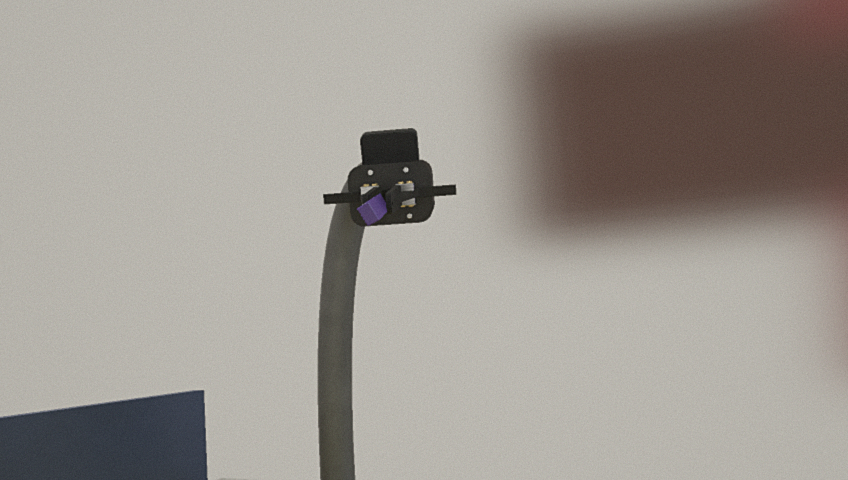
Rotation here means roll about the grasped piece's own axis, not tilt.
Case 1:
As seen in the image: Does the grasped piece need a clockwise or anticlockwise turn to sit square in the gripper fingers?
clockwise
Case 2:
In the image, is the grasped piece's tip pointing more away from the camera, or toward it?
toward
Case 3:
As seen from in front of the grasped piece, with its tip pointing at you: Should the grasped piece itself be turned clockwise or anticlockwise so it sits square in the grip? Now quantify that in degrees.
clockwise, 27 deg
